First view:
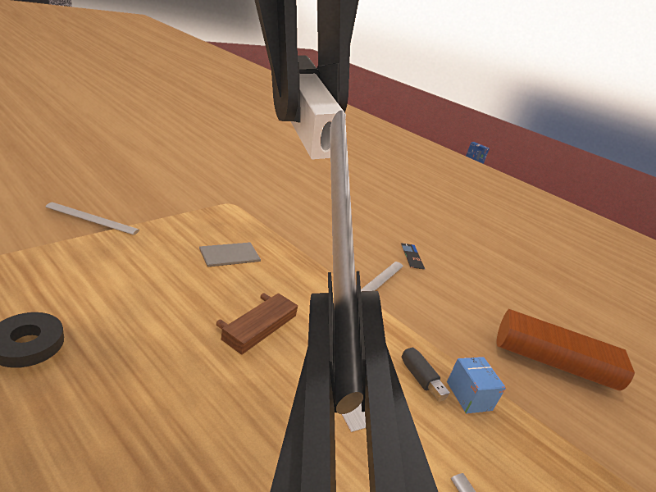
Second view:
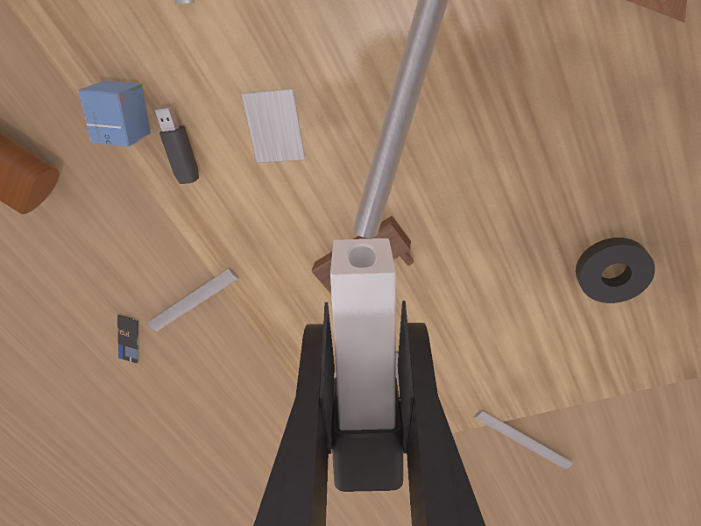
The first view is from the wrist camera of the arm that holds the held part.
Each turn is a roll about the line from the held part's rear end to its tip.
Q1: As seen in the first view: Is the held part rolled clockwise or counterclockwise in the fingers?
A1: clockwise
